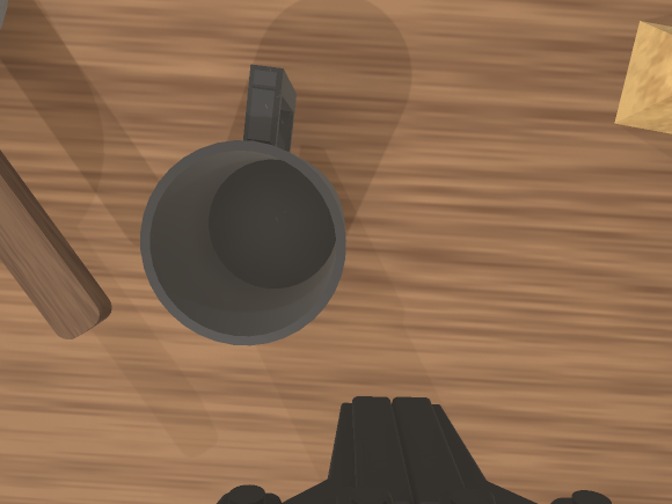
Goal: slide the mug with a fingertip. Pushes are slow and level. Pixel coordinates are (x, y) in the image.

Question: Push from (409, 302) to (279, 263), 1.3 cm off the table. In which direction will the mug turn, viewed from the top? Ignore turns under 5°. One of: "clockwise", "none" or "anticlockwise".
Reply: clockwise
